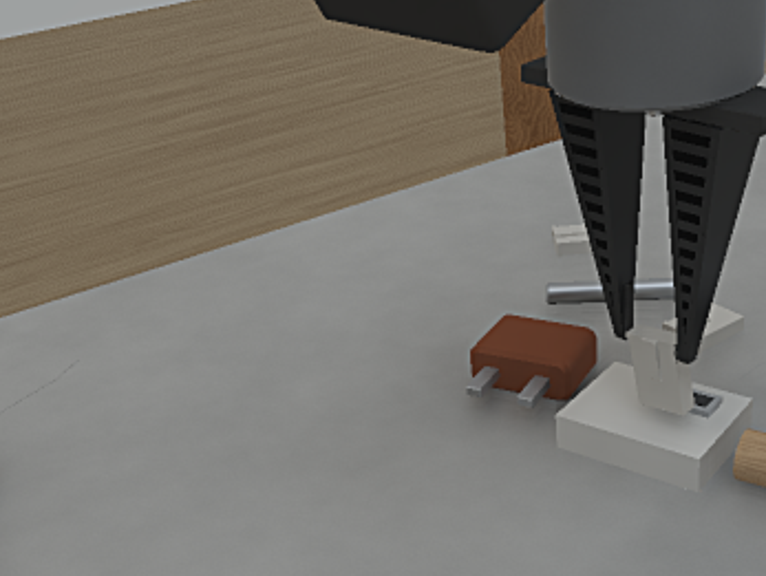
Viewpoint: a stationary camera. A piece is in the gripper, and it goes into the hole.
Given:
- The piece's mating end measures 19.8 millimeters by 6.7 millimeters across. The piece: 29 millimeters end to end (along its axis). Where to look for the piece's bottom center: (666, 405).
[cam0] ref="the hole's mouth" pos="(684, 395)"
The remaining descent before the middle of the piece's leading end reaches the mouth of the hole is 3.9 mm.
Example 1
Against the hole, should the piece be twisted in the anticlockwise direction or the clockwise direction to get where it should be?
anticlockwise
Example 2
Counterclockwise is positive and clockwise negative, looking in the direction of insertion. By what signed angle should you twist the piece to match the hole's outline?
+10°
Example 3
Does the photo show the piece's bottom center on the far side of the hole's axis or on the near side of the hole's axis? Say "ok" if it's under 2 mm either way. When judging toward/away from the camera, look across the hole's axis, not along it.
Near side
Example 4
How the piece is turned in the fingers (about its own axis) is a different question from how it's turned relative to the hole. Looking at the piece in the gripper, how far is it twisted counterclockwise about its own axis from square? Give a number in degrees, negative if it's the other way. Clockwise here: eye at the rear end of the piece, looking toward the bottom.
0
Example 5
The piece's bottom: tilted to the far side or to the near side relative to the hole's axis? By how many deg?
Near side, 2°
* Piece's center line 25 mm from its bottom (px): (657, 343)
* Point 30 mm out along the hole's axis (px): (686, 323)
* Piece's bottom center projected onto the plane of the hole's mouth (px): (666, 414)
